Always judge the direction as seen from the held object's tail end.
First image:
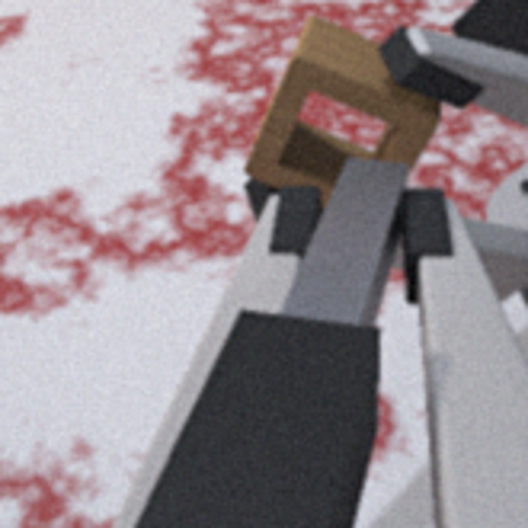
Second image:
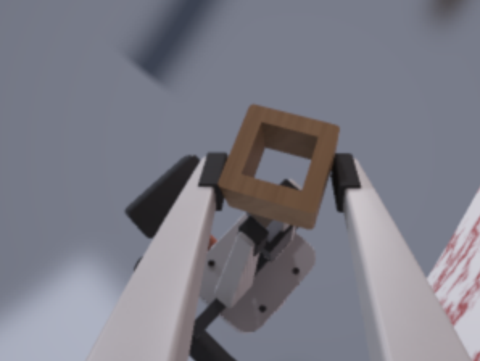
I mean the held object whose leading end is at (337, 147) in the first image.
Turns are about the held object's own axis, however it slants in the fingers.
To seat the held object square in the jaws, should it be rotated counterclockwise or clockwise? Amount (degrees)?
17.1 degrees counterclockwise
